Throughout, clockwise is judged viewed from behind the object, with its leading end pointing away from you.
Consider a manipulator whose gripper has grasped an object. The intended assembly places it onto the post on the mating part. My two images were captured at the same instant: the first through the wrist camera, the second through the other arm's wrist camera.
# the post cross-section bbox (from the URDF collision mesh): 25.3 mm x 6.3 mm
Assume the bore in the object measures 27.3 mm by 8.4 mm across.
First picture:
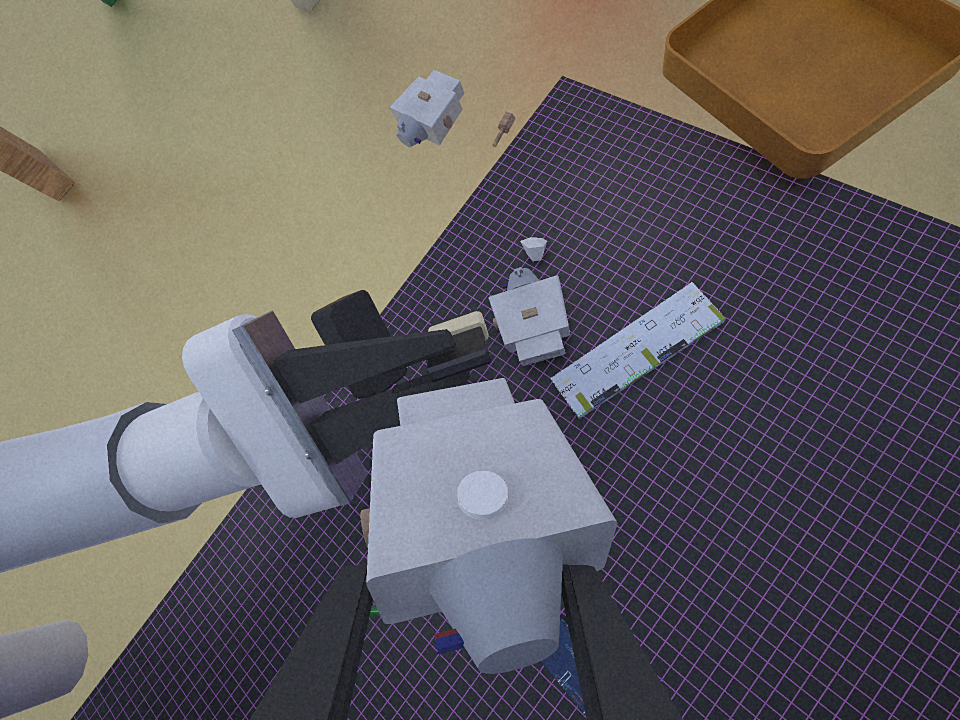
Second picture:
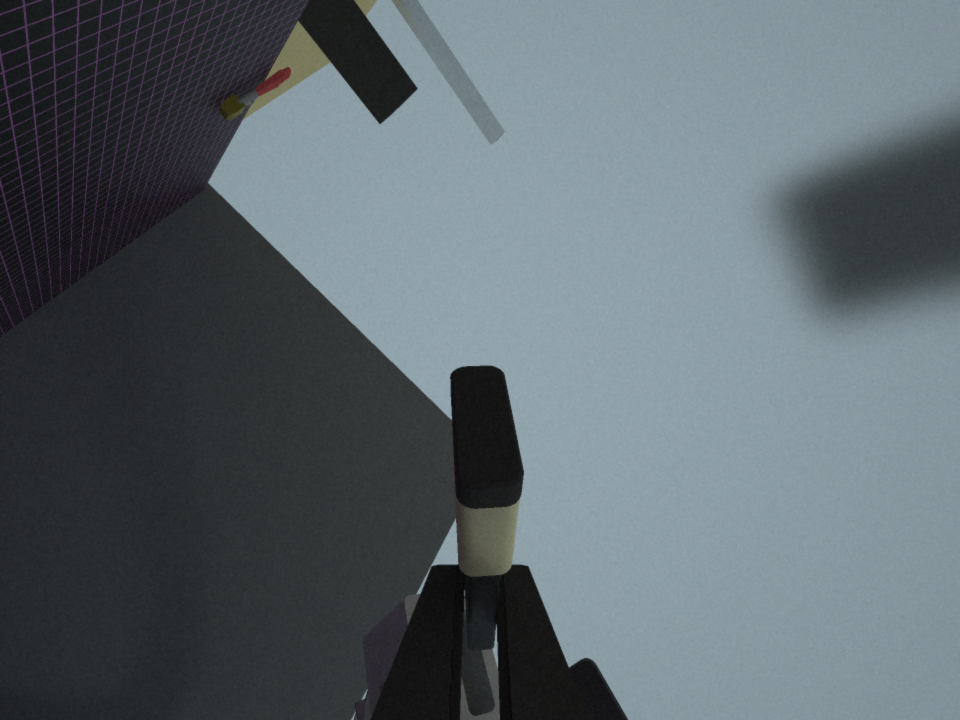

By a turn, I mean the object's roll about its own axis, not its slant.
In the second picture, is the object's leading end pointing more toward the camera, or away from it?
Toward
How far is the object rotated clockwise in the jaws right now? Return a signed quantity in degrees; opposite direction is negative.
-3
